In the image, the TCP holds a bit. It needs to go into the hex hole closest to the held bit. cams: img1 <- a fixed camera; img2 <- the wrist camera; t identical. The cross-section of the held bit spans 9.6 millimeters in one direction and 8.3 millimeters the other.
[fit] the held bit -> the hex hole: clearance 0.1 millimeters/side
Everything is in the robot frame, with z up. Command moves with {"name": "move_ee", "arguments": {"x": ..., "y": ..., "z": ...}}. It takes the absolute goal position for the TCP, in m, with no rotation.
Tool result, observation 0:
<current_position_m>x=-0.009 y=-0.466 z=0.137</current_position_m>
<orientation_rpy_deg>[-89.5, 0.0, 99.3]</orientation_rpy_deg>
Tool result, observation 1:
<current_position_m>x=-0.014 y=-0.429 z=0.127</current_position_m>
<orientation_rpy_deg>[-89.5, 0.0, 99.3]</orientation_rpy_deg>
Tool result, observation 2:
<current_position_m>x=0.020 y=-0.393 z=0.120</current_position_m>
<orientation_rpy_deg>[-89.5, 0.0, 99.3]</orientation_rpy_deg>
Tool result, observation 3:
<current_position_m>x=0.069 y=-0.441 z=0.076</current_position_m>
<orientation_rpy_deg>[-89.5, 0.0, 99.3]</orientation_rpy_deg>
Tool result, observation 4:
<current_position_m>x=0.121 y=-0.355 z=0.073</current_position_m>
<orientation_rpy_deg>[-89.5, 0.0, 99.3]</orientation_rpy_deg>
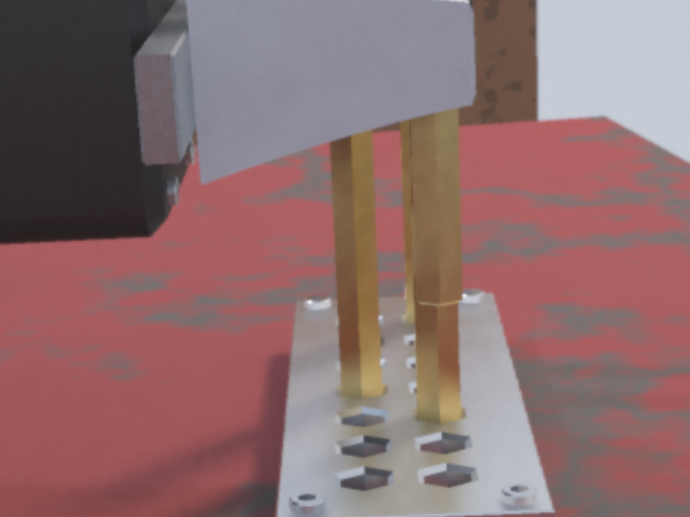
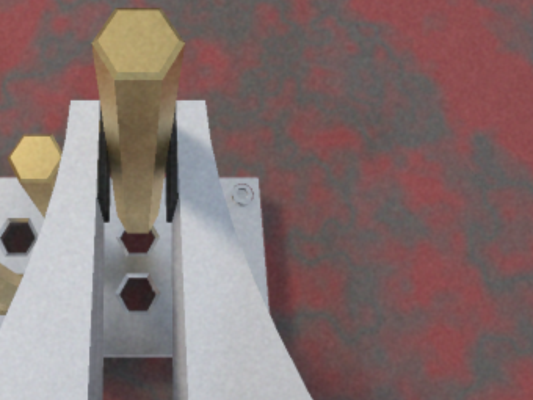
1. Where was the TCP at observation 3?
x=0.069 y=-0.441 z=0.076
